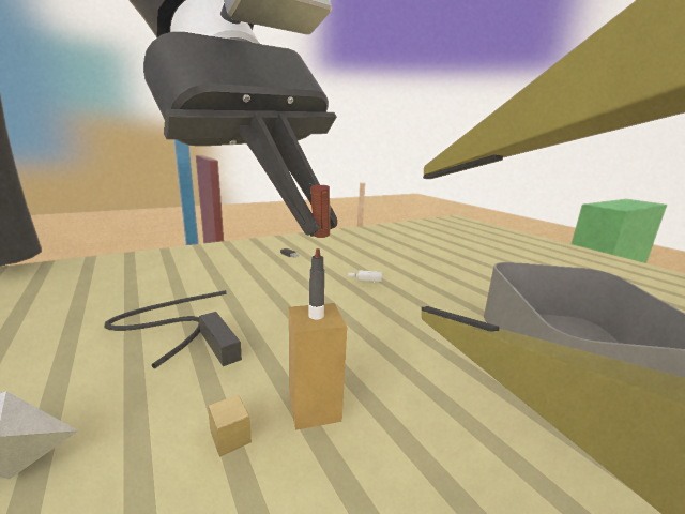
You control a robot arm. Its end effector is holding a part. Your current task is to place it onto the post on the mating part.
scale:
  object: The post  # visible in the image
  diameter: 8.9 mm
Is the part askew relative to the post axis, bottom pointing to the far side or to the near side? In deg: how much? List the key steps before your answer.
If it were straight, the part would be seen about 74° from end-on
It's seen about 66° from end-on
Its top leans 74 - 66 = 8° to the near side, so its bottom points to the far side
Answer: Far side, 8°
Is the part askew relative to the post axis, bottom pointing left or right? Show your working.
Bottom at (321,234)
30 mm back along its center line: (320,190)
If it were straight, that would be at (322,189)
The difference has a component of 1.9 px left
At about 1.59 px/mm, that's 1.9 / 1.59 = 1.2 mm
Its top leans asin(1.2 / 30) = 2° that way, so its bottom points right
Answer: Right
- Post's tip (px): (317,248)
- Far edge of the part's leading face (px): (321,231)
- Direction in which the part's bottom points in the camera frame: [-0.01, 0.89, 0.45]
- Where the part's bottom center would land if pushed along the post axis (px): (320,250)
